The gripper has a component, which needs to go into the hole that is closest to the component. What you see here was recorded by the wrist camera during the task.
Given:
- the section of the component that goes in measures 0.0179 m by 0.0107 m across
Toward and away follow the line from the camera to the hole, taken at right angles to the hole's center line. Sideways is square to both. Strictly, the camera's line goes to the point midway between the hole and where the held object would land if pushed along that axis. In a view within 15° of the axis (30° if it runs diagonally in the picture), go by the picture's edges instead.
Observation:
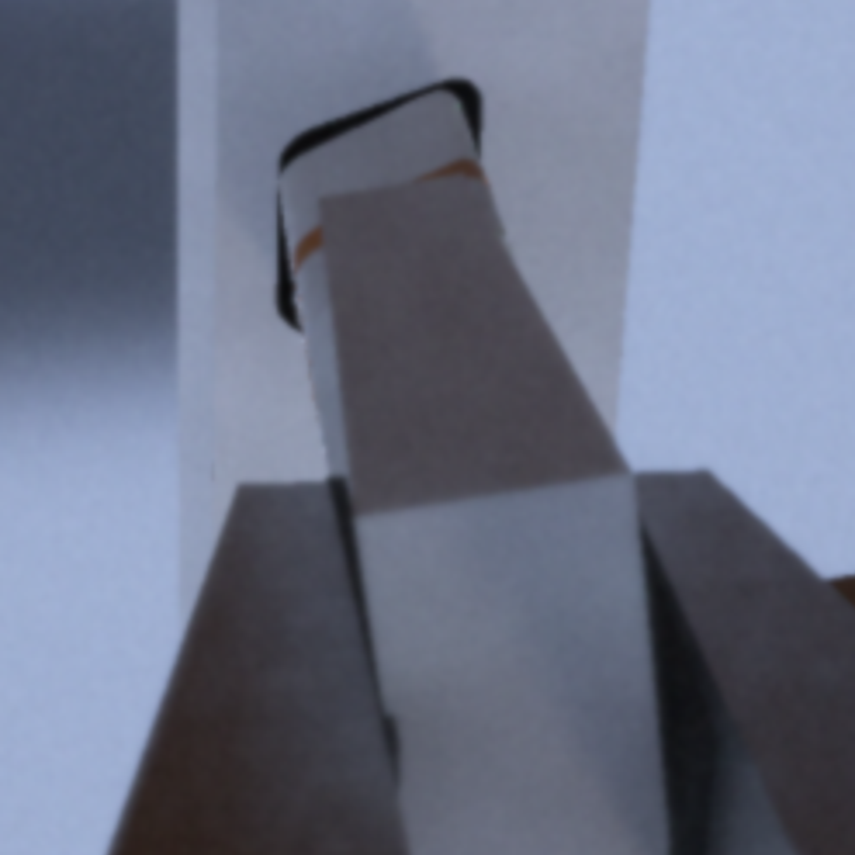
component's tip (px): (380, 235)
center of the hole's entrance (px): (377, 229)
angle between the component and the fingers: 0 degrees
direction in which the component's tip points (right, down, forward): [-0.05, -0.38, 0.92]
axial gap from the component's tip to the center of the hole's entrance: 0.5 mm
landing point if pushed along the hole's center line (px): (379, 231)
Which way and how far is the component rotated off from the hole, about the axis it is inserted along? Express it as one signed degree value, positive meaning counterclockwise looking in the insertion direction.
+9°
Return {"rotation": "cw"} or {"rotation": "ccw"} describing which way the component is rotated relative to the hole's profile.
{"rotation": "ccw"}
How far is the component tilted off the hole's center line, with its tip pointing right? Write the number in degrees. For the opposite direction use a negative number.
3
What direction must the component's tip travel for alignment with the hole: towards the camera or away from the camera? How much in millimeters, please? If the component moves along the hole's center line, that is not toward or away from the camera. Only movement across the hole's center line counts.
towards, 0.2 mm
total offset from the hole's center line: 0.2 mm
